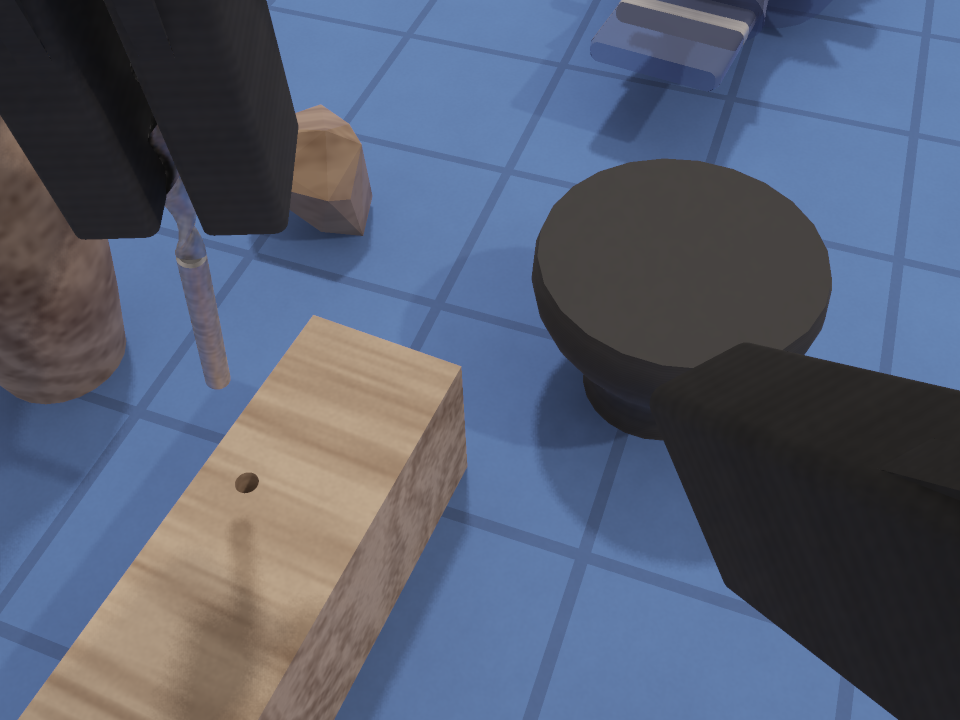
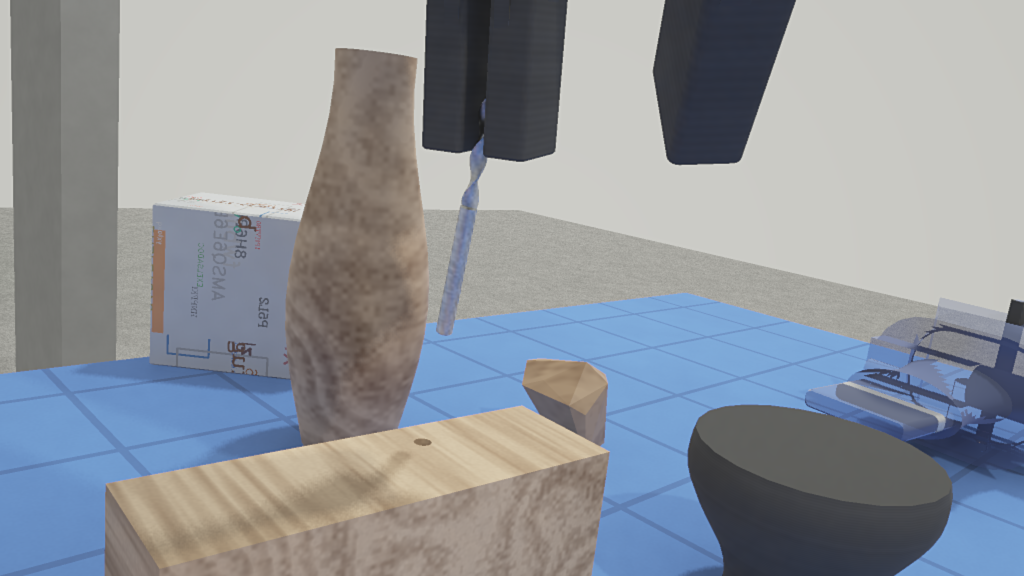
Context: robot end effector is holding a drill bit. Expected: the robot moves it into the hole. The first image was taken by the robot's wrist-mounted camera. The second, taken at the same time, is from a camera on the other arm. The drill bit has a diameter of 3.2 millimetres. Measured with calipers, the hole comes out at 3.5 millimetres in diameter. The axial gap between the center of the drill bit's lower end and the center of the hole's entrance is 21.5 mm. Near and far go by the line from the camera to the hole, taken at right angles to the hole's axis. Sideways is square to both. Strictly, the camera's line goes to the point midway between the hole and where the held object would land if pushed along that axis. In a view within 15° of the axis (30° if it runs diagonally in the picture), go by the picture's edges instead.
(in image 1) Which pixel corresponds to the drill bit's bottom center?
(218, 380)

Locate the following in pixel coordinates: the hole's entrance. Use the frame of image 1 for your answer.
(246, 482)

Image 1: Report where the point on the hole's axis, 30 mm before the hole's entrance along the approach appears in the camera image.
(190, 356)

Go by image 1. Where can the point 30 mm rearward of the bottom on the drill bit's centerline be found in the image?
(184, 224)

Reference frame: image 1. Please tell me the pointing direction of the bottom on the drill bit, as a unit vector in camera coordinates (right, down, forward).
[-0.13, 0.54, 0.83]

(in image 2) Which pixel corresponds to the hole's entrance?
(422, 442)

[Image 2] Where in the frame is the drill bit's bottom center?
(443, 332)

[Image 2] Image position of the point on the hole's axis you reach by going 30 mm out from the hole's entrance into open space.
(437, 290)

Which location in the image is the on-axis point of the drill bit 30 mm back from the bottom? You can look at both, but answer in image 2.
(474, 180)

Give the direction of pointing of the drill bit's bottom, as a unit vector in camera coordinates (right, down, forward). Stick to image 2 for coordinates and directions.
[-0.21, 0.92, 0.33]

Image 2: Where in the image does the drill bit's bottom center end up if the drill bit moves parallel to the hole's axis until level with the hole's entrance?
(433, 438)

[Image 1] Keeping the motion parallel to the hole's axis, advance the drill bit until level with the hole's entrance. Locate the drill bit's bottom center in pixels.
(254, 466)

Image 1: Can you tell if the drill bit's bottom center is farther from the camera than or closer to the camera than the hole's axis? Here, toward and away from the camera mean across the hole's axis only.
Farther

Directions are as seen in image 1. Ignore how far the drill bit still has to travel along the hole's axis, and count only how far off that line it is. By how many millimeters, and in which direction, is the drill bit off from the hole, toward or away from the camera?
2 mm away from the camera

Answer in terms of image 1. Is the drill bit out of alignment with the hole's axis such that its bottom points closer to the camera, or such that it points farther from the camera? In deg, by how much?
Farther, 8°

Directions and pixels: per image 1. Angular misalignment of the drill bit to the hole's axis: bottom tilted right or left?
Left

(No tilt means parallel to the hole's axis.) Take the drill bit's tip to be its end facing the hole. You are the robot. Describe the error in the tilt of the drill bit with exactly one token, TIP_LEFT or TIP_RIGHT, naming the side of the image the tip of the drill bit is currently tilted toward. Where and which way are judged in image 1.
TIP_LEFT

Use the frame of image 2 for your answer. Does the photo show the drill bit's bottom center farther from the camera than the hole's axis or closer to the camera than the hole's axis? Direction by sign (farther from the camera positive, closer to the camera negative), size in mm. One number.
2

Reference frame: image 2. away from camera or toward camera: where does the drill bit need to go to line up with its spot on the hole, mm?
toward camera, 2 mm
